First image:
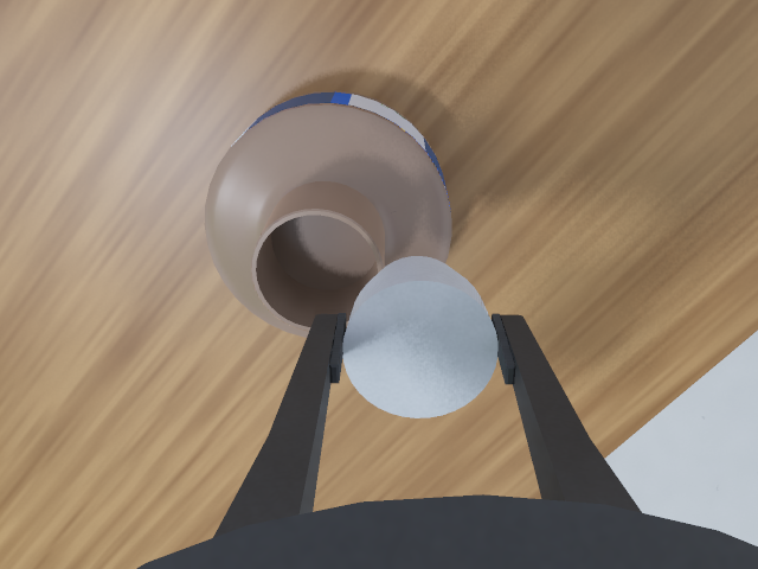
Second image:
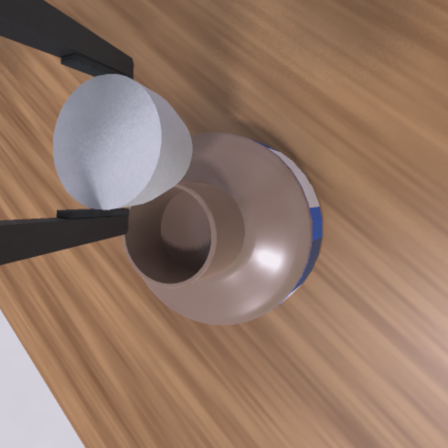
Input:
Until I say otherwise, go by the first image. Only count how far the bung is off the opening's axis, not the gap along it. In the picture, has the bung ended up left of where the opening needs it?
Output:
No
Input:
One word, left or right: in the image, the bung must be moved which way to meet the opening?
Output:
left
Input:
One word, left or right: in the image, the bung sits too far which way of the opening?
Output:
right
